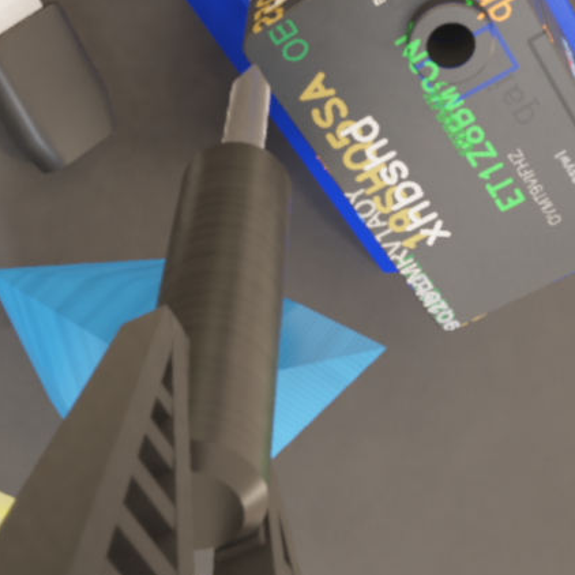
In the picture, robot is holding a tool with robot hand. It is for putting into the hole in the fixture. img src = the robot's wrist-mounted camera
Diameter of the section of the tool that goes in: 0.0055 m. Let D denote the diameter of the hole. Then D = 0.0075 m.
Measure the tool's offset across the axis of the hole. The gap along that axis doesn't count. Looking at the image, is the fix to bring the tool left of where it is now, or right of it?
The fix is to bring it right.
